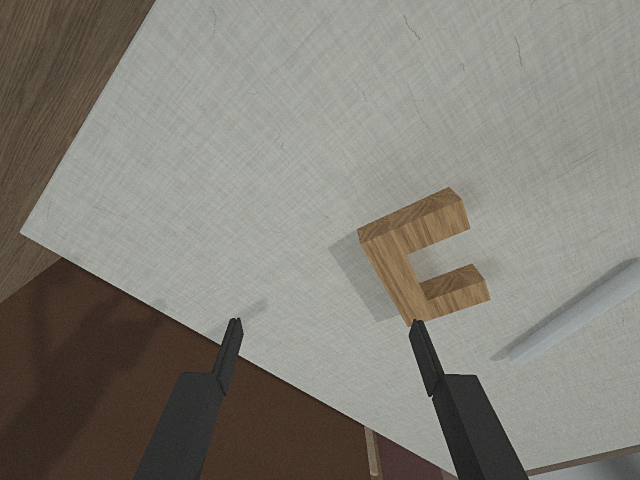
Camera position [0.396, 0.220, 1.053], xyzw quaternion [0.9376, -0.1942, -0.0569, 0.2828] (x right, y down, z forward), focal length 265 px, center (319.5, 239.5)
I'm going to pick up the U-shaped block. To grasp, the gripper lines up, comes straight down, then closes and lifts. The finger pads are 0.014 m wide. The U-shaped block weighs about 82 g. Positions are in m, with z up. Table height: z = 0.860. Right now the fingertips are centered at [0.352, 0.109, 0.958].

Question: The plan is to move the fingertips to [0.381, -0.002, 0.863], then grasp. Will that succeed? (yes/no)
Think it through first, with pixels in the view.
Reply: Open fingertips: [346, 307] and [435, 308]
Their height above the table: 0.003 m
Way in: clear.
The fingers overlap it by 0.020 m from their tips.
They meet a corner or a slope.
That's too steep for friction to hold.
Answer: no
